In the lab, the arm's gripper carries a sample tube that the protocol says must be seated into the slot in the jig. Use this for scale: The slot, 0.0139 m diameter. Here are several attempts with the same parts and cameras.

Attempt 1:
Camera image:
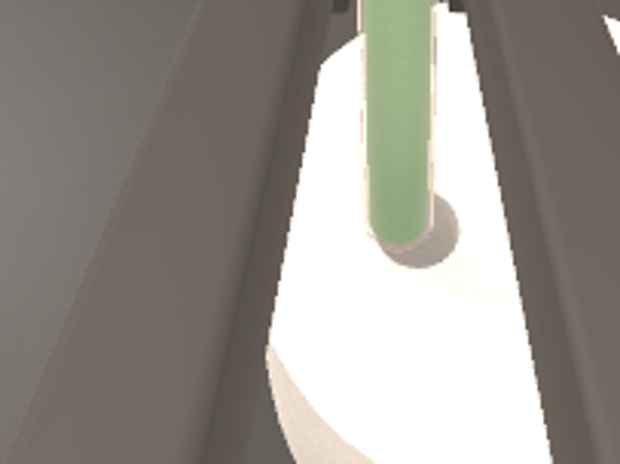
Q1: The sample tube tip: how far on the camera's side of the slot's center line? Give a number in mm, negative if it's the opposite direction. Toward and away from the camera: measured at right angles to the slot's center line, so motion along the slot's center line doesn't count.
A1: 2.9

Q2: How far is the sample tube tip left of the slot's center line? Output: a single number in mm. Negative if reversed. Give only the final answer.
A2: 3.1

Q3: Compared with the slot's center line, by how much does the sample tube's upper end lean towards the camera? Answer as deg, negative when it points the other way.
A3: -10

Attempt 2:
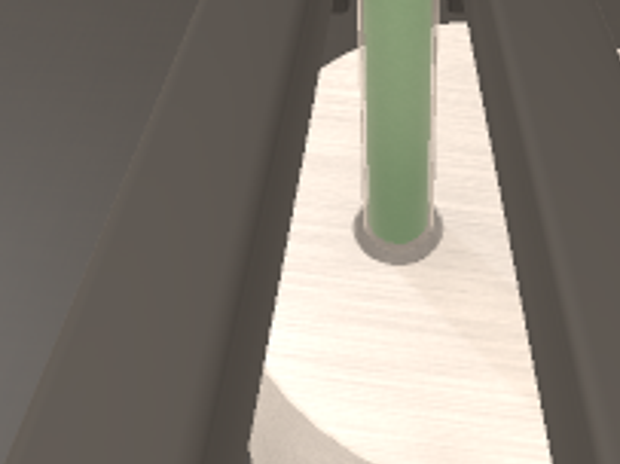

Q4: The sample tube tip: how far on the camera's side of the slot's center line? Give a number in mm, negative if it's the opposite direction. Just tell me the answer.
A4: 0.0

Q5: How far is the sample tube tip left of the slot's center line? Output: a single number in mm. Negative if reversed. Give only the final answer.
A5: 0.0

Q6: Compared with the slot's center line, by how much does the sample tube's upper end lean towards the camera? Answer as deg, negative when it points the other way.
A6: 0

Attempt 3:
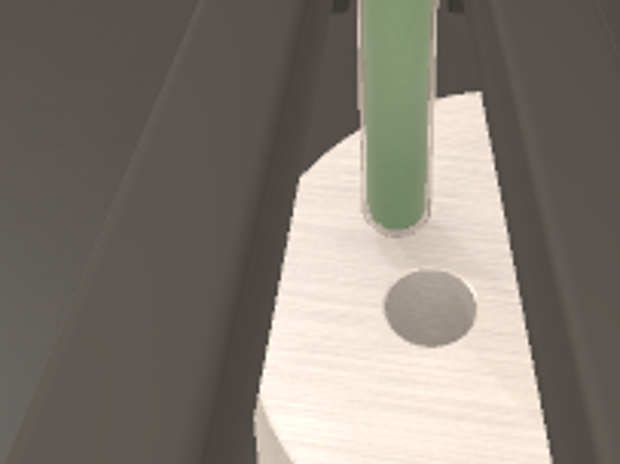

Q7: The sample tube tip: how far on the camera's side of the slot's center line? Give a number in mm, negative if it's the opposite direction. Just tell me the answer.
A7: -15.2

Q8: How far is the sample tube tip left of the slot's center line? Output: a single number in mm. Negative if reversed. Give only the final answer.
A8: 5.5

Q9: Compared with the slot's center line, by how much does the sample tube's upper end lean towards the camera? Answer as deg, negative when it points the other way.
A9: 7

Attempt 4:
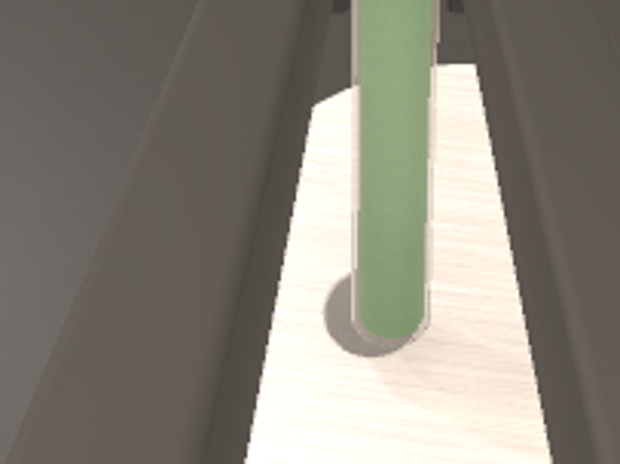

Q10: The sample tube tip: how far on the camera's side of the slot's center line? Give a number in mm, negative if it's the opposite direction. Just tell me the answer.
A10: 4.3

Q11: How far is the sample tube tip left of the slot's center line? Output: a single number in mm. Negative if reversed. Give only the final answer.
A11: -2.7

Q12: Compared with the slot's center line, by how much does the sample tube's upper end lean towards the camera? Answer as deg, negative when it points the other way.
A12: -20

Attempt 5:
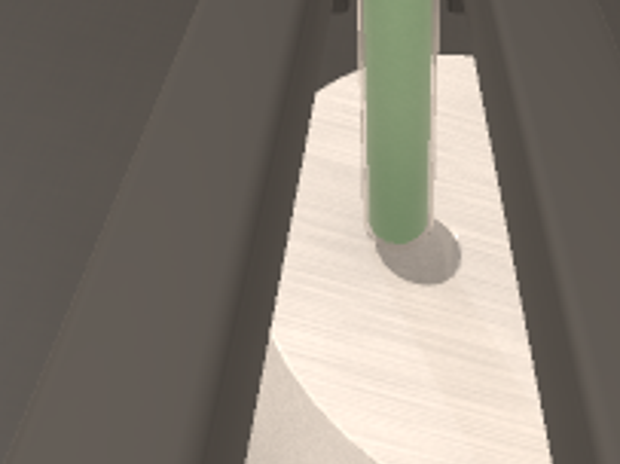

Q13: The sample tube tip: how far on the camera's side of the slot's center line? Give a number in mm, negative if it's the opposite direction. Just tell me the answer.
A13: 0.0

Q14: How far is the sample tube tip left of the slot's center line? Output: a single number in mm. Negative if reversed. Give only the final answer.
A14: 4.3

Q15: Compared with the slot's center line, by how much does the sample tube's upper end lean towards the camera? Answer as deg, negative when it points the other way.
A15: 6

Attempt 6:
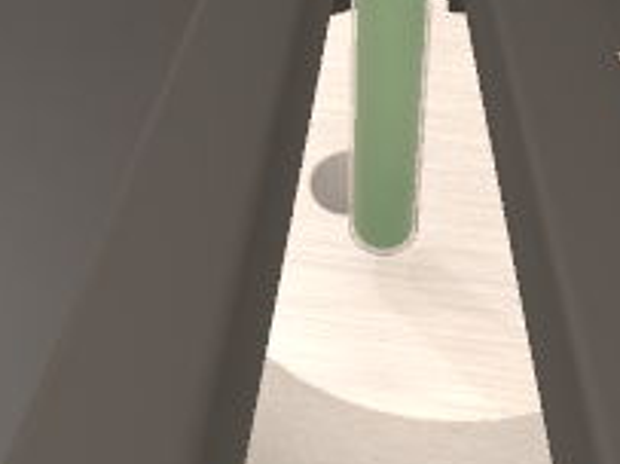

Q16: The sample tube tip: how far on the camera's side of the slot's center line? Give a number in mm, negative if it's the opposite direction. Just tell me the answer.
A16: 14.9

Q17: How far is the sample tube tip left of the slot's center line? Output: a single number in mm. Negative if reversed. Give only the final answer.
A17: -5.2

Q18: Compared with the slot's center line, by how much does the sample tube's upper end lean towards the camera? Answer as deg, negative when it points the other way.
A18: -1

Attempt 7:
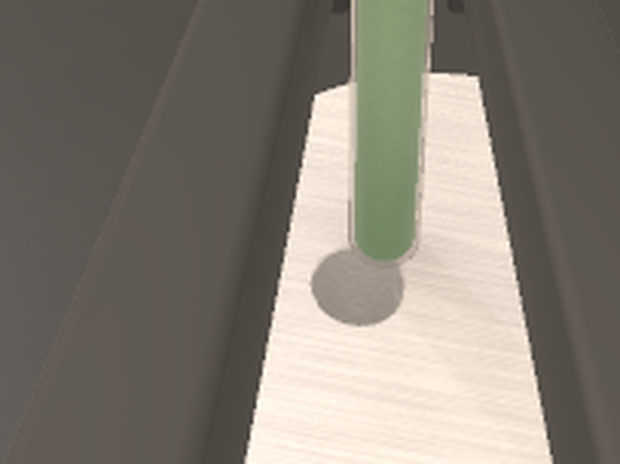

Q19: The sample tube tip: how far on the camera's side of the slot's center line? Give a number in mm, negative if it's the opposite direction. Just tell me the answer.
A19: -8.0

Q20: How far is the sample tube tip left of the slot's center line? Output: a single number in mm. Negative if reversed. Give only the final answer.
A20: -3.0
